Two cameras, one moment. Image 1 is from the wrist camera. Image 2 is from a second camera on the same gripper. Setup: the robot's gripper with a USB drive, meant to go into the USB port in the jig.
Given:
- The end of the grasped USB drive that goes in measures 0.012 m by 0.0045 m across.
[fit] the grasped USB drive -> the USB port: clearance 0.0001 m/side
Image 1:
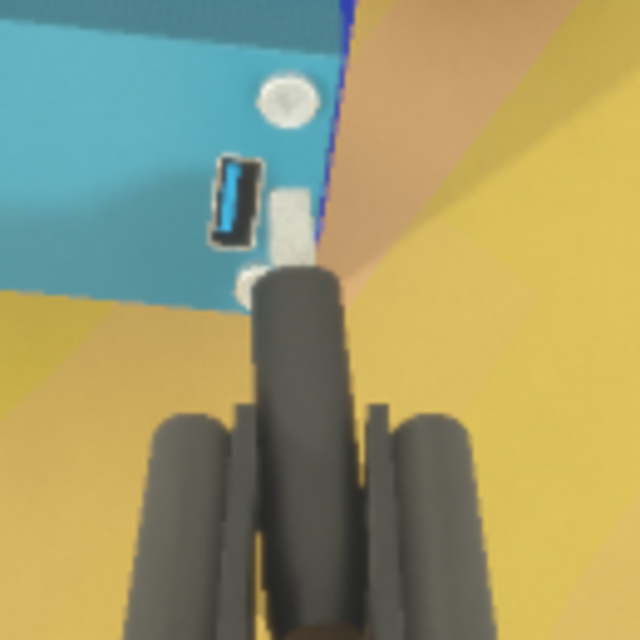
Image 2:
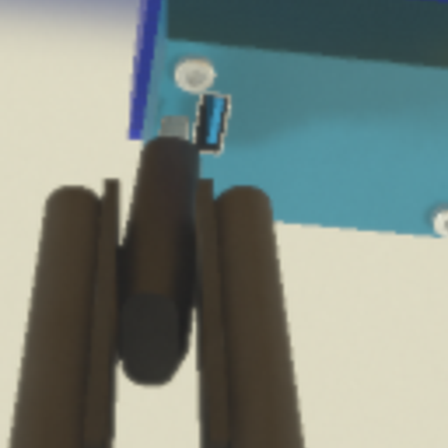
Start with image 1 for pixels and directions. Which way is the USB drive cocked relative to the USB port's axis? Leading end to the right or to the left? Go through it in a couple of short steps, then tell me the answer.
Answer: Leading end at (288, 223)
30 mm back along its center line: (307, 470)
If it were straight, that would be at (282, 419)
The difference has a component of 29.5 px to the right
At about 10.48 px/mm, that's 29.5 / 10.48 = 2.8 mm
Its rear end leans asin(2.8 / 30) = 5° that way, so its leading end points to the left
Answer: Left

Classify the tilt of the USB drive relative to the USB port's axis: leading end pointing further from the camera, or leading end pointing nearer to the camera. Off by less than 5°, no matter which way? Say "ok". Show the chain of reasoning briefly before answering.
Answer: Leading end at (288, 223)
30 mm back along its center line: (307, 470)
If it were straight, that would be at (282, 419)
The difference has a component of 58.7 px further from the camera
At about 8.15 px/mm, that's 58.7 / 8.15 = 7.2 mm
Its rear end leans asin(7.2 / 30) = 14° that way, so its leading end points nearer to the camera
Answer: Nearer

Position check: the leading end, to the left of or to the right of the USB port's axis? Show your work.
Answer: Leading end at (288, 223), USB port at (236, 203)
Gap along the axis ≈ 5.1 mm
Pushed straight in, it lands at (289, 197)
Its miss has a component of 52.6 px to the right
Scale that way ≈ 8.46 px/mm
Offset = 52.6 / 8.46 = 6.2 mm
Answer: Right
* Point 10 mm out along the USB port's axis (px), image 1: (231, 257)
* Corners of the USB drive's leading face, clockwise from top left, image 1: (268, 189), (308, 187), (307, 256), (269, 258)
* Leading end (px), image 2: (174, 148)
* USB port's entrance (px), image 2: (210, 123)
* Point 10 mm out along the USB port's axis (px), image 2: (213, 165)
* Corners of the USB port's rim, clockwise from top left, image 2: (202, 93), (229, 96), (219, 153), (192, 150)
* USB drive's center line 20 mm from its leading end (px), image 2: (166, 214)
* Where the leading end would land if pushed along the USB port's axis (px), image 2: (174, 128)
